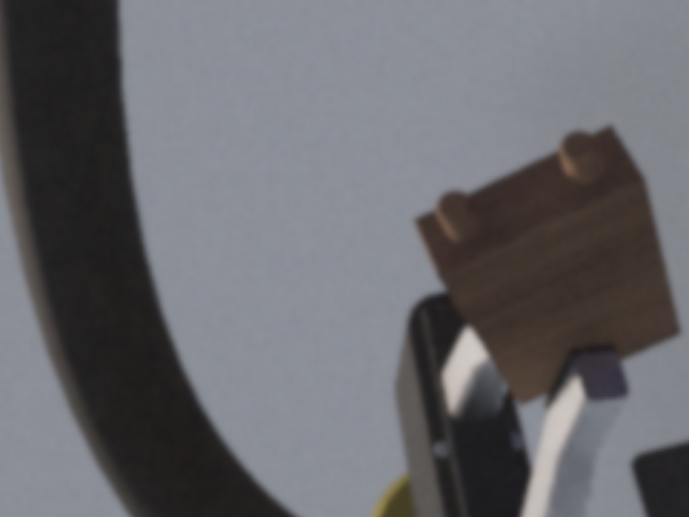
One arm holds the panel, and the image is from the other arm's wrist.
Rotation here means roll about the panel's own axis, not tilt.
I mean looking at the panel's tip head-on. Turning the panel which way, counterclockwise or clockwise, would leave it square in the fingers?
clockwise
